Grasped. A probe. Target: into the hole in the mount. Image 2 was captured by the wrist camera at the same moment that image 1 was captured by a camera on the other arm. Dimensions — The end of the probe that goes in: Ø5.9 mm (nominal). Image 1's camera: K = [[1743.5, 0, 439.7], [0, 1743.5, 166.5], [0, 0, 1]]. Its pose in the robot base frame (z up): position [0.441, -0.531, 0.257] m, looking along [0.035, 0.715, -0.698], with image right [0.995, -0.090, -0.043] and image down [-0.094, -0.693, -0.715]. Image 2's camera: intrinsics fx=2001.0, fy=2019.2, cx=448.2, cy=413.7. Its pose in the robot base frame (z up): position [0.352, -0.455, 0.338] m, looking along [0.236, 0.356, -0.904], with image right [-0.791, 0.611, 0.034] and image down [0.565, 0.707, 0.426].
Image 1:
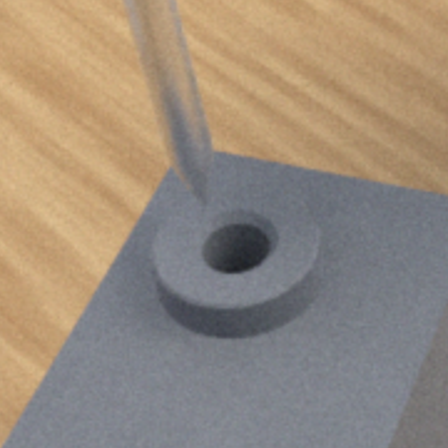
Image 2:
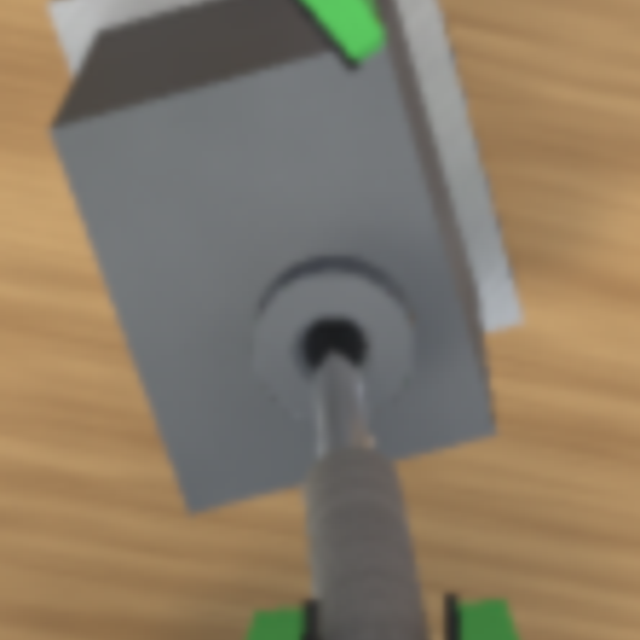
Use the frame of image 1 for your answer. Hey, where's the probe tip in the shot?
(203, 203)
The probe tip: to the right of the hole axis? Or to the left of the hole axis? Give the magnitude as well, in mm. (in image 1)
left, 3 mm
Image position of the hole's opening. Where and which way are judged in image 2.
(334, 350)
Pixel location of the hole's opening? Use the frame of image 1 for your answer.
(234, 242)
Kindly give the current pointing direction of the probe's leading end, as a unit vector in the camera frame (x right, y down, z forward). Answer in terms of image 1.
[0.11, 0.74, 0.67]
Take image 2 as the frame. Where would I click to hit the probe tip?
(333, 354)
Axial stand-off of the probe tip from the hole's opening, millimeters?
10 mm
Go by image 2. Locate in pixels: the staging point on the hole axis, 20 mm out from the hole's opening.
(331, 415)
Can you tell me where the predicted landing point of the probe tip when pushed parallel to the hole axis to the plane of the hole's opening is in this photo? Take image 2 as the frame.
(334, 322)
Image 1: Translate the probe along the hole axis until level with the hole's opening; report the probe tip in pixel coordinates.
(215, 261)
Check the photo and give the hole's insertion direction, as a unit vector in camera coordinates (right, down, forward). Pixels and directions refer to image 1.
[0.04, 0.71, 0.70]
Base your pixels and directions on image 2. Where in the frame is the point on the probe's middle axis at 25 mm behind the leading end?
(345, 441)
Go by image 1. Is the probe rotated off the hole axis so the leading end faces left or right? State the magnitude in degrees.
right, 3 degrees
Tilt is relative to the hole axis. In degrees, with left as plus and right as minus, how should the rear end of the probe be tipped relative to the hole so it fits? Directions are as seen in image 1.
-3°
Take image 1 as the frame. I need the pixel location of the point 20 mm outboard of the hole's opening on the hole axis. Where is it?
(213, 127)
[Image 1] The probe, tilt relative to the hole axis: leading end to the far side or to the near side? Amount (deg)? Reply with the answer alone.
near side, 3 degrees
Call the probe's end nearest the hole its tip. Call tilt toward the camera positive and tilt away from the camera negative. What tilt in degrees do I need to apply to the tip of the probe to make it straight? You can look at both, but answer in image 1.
-3°
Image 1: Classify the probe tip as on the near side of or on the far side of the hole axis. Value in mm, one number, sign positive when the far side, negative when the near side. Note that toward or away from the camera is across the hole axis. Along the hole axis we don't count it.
-3
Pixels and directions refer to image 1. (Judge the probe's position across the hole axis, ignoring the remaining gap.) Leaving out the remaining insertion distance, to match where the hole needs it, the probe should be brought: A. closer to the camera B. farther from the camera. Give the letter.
B
